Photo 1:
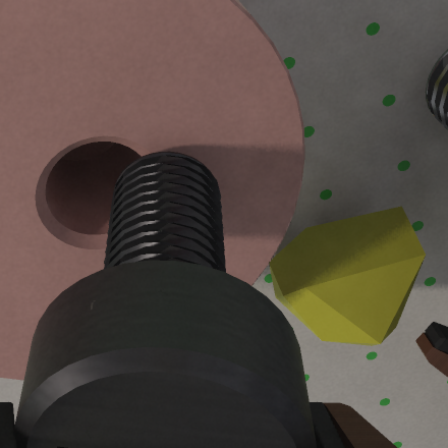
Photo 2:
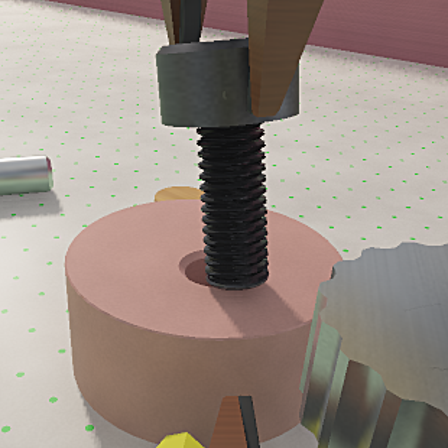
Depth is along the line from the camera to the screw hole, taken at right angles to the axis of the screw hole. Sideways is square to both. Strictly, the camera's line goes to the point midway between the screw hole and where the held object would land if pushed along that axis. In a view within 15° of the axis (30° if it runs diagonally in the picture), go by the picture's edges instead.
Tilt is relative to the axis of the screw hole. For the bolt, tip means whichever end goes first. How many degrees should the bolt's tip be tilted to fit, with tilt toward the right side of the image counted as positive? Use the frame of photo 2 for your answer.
-8°

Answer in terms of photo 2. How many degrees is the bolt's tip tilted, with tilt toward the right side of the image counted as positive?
8°

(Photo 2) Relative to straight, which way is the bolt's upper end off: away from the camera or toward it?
Its upper end is off away from the camera.

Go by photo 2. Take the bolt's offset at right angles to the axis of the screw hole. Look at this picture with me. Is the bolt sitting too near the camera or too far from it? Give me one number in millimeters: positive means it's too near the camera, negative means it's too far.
+7.8 mm

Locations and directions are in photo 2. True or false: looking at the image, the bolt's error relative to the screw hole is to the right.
True
